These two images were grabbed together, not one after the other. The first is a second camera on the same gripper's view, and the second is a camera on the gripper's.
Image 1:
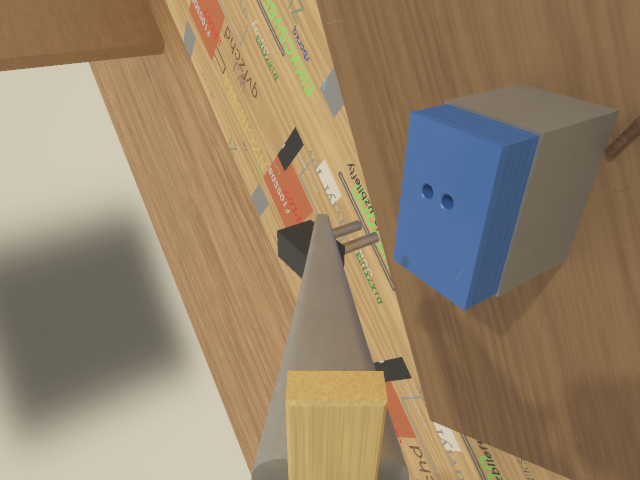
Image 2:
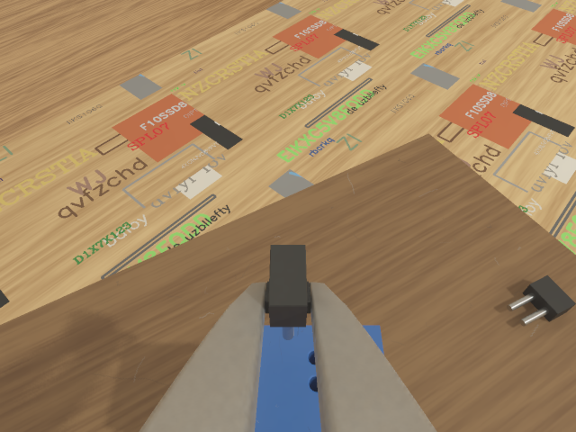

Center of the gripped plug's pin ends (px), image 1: (367, 230)
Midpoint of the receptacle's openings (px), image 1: (436, 197)
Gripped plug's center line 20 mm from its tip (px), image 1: (330, 244)
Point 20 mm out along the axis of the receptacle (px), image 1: (402, 208)
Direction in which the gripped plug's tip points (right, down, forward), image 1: [0.83, -0.29, 0.48]
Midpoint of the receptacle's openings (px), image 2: (316, 370)
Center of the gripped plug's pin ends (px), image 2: (287, 321)
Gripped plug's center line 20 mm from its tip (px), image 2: (287, 298)
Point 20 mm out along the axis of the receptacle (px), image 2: (318, 353)
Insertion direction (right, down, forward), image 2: [0.00, 0.63, 0.78]
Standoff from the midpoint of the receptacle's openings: 29.9 mm
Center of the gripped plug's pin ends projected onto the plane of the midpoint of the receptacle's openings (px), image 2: (287, 348)
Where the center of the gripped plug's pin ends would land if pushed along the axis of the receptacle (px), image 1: (416, 213)
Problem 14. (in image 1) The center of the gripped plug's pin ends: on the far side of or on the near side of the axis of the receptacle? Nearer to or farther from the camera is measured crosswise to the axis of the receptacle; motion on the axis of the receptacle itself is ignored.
Far side
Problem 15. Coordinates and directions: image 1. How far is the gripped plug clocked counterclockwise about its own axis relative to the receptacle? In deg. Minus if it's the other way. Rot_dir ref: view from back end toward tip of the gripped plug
0
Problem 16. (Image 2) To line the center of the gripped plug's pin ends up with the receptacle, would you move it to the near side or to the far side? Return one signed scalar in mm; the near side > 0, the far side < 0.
9.0
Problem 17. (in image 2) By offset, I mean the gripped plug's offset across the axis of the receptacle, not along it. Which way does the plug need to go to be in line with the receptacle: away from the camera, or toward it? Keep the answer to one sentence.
It needs to go toward the camera.
